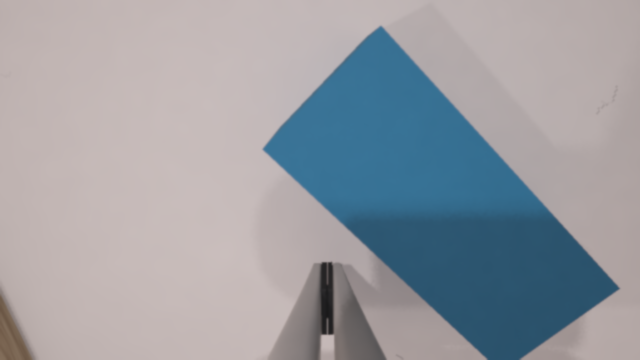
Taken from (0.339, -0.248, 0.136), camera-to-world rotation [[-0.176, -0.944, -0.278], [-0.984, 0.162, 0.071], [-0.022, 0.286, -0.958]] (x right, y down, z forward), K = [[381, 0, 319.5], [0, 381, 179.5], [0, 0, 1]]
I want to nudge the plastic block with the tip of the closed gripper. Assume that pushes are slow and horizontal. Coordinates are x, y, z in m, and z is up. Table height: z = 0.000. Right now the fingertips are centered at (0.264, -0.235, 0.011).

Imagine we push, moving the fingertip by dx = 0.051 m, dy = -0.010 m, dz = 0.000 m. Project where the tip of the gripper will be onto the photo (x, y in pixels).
(331, 143)

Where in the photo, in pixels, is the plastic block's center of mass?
(431, 199)

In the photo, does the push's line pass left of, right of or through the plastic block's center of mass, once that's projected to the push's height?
Left of it

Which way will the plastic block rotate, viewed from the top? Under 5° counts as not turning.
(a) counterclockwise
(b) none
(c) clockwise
c

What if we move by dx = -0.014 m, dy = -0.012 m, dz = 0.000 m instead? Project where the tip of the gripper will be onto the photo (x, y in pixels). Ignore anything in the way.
(366, 310)

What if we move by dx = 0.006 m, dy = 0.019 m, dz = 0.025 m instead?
(263, 319)

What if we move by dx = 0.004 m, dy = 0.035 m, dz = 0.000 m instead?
(232, 285)

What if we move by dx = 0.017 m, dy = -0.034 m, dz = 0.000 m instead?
(413, 225)

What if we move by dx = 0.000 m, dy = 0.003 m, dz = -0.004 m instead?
(318, 278)
